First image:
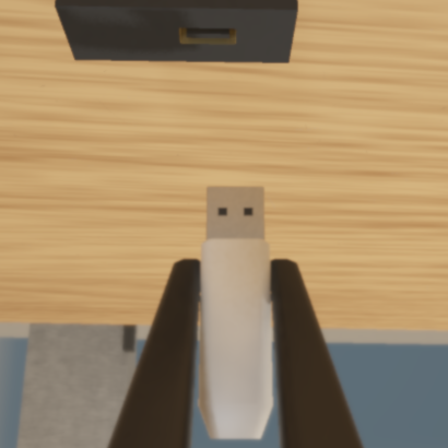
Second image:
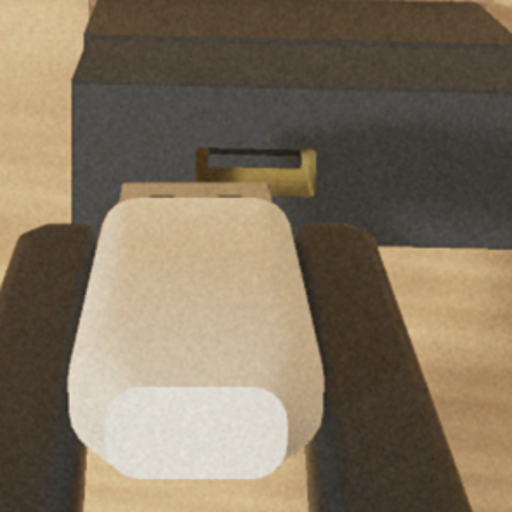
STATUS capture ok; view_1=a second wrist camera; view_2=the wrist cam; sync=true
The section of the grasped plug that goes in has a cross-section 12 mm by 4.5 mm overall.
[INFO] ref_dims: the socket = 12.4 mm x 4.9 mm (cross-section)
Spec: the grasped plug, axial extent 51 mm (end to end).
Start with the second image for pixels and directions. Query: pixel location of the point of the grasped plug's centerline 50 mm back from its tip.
[196, 428]
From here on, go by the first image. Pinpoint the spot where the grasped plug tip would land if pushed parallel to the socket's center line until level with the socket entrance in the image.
[235, 53]
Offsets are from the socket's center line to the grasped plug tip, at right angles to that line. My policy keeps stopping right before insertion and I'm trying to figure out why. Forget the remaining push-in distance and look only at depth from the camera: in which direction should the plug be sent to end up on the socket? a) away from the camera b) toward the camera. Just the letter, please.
b
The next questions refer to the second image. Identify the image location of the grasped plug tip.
[196, 209]
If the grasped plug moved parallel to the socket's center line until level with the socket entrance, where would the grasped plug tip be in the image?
[196, 119]
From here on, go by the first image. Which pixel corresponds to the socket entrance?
[207, 36]
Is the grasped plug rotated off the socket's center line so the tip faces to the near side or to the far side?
Near side
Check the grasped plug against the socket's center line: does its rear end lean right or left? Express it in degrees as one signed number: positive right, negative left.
0
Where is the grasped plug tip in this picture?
[235, 190]
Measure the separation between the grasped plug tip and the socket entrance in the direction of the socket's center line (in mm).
34.4 mm
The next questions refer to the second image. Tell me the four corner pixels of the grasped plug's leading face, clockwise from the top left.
[122, 182], [269, 182], [269, 235], [123, 235]
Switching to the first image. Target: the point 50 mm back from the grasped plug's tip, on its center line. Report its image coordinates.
[235, 434]
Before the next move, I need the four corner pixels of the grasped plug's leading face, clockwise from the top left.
[206, 185], [264, 185], [263, 194], [207, 194]
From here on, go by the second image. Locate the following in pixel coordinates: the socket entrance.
[255, 172]
